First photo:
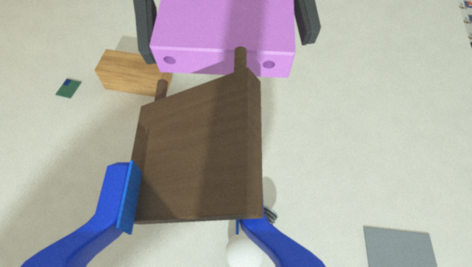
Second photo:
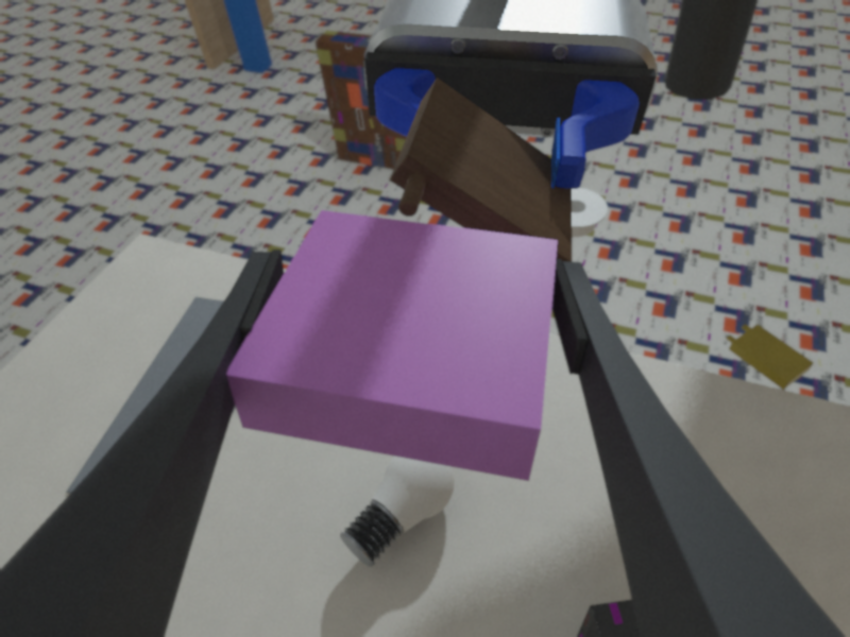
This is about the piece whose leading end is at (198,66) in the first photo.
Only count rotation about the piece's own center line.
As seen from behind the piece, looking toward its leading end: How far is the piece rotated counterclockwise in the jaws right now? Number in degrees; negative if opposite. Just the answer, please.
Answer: +31.8
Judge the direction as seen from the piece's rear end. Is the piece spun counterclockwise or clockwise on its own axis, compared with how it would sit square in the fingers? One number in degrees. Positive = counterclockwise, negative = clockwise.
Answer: +31.8
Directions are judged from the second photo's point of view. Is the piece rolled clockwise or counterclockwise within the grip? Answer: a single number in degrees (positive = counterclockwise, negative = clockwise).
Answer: -31.8
